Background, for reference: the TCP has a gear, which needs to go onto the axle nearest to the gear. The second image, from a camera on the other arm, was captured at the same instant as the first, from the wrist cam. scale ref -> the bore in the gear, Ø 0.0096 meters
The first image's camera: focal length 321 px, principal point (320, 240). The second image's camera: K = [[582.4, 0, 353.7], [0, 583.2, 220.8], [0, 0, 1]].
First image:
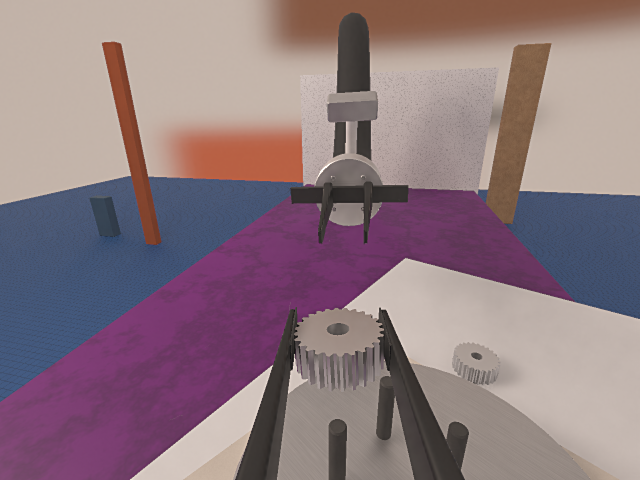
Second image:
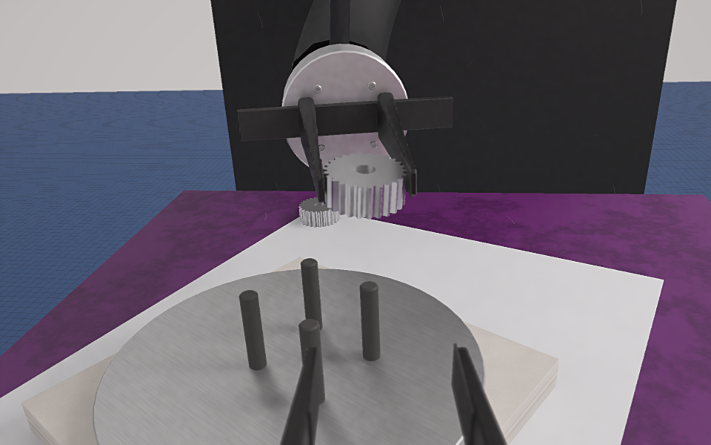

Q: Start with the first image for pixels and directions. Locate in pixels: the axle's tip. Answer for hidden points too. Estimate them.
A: (337, 425)
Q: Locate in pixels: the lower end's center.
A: (339, 360)
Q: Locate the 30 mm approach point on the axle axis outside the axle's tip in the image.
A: (338, 378)
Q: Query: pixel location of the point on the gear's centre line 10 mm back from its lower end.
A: (338, 339)
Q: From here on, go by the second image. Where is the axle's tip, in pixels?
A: (368, 285)
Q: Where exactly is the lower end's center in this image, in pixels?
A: (364, 199)
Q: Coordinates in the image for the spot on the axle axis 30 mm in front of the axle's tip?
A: (366, 229)
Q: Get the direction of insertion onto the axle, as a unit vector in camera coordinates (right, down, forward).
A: [0.04, 0.91, 0.41]
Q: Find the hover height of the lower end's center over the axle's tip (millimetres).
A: 44 mm
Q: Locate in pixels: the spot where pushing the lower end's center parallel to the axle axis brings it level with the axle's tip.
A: (367, 281)
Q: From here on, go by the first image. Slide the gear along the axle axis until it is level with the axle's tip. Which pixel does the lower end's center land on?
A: (338, 432)
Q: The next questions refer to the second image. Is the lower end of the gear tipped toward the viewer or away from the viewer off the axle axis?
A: away
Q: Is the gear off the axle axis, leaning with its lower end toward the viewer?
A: no
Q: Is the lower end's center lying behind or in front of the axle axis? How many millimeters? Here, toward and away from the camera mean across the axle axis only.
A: behind, 4 mm
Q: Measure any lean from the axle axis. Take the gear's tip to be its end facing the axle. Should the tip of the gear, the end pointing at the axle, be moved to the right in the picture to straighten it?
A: Yes
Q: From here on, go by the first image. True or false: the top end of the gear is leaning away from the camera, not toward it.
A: True
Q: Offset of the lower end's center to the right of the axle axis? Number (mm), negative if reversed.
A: 0
